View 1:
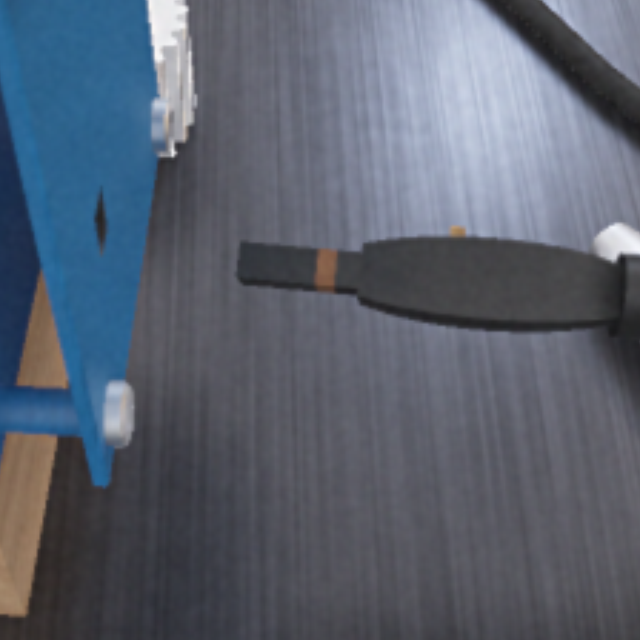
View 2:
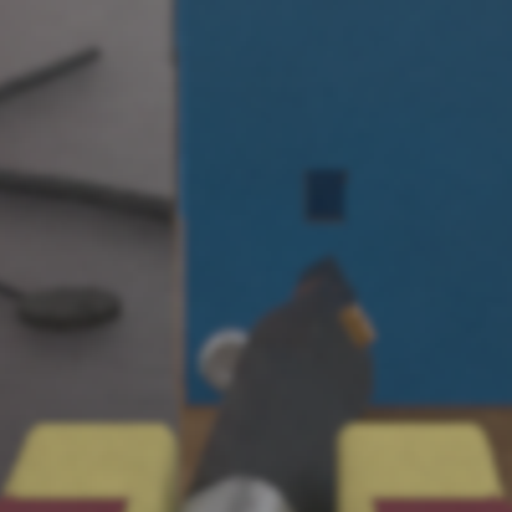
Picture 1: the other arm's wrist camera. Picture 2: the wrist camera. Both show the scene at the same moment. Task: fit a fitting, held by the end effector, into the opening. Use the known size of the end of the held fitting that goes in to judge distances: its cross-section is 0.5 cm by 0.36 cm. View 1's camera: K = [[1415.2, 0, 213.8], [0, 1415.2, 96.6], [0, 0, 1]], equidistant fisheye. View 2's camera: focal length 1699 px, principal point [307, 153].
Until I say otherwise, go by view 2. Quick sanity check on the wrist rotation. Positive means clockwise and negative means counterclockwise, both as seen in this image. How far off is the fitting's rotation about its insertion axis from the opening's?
-31°

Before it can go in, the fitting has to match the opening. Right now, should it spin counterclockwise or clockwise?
clockwise
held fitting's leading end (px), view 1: [240, 263]
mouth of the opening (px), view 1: [101, 222]
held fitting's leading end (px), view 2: [329, 282]
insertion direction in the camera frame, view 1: [-0.99, -0.01, 0.10]
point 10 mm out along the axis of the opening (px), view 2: [326, 217]
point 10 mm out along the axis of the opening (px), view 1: [202, 225]
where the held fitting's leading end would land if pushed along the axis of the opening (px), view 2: [328, 248]
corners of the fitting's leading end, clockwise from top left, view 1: [239, 241], [245, 250], [241, 284], [235, 277]

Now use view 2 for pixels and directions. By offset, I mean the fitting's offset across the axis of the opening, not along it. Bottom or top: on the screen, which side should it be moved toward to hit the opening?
top

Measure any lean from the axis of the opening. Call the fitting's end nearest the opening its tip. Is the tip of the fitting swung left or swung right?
It's swung right.
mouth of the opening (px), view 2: [325, 195]
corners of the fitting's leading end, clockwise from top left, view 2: [301, 270], [332, 252], [358, 295], [327, 312]
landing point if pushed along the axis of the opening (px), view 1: [108, 260]

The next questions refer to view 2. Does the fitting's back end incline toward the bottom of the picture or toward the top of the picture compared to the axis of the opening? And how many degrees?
down, 1 degree
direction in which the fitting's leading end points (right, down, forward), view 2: [0.09, -0.21, 0.97]
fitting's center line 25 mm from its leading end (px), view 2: [308, 365]
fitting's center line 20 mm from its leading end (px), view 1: [440, 281]
